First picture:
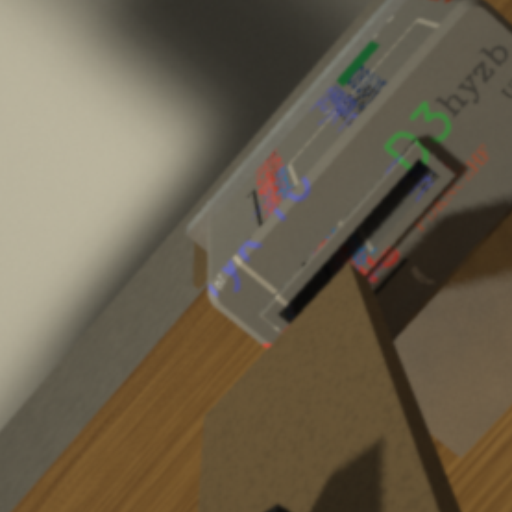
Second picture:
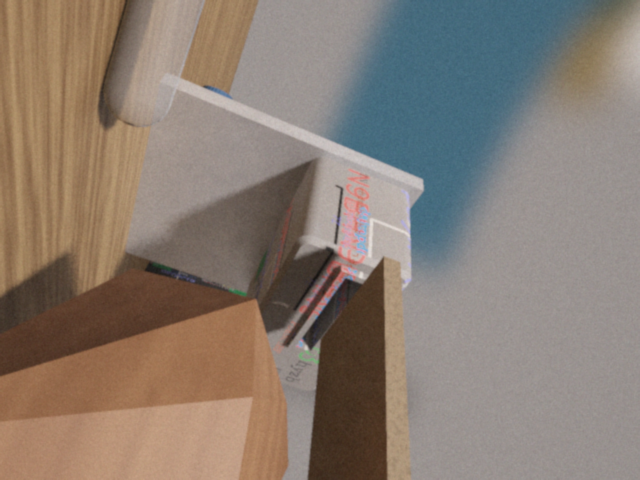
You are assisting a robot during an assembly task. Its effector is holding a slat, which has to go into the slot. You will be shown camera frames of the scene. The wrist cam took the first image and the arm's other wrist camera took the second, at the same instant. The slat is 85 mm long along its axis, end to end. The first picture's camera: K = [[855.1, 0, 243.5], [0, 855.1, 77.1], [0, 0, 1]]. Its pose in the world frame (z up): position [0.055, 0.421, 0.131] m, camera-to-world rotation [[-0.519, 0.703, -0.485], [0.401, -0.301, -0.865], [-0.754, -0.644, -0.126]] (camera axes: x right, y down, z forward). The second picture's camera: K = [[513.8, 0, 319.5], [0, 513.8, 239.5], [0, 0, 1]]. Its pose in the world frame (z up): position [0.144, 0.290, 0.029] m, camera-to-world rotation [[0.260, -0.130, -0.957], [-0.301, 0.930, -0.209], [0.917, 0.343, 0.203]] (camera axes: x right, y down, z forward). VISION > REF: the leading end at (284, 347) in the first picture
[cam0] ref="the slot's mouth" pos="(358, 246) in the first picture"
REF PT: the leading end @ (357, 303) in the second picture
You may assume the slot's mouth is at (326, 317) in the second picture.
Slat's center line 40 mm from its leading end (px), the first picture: (302, 483)
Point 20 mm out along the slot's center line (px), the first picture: (379, 286)
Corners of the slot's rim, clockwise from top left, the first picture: (418, 158), (439, 176), (298, 332), (277, 314)
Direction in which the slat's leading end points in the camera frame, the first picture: [-0.01, -0.16, 0.99]
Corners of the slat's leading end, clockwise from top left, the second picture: (383, 255), (400, 261), (334, 343), (320, 338)
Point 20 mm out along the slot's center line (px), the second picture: (319, 373)
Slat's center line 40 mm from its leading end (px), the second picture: (352, 445)
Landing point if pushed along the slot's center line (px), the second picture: (358, 278)
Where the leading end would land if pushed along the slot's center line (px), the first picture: (280, 326)

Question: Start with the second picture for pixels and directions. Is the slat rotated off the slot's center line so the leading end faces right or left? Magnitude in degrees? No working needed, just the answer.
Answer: Left, 1.5°

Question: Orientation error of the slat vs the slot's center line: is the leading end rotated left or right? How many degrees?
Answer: Left, 1.5°

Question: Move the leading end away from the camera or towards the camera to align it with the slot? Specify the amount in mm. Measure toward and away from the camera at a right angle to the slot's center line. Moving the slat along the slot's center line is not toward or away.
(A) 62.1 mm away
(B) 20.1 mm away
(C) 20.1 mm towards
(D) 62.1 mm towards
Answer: B

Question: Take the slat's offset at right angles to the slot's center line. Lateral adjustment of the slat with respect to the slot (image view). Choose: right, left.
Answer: Left

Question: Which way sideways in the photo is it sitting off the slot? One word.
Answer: right
